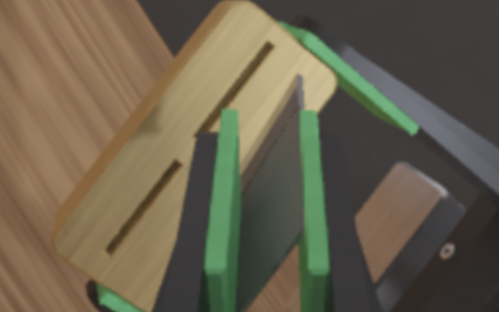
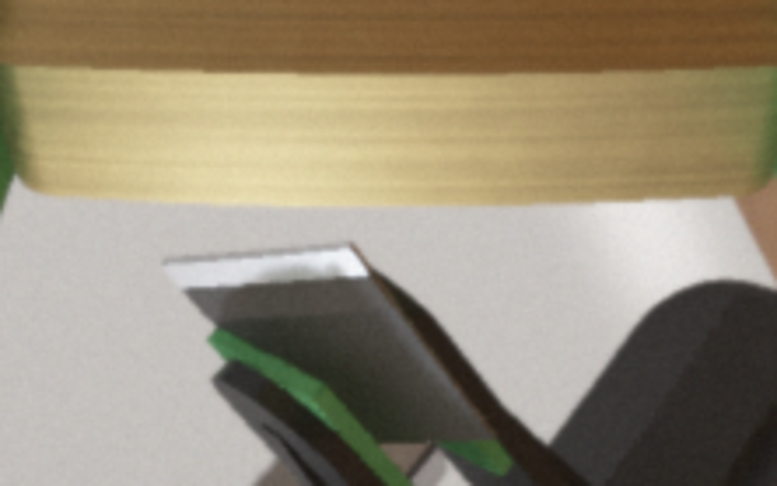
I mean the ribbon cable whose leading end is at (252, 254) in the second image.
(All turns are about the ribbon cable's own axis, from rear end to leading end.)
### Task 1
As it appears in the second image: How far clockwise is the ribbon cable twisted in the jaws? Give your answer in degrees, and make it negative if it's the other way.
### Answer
-28
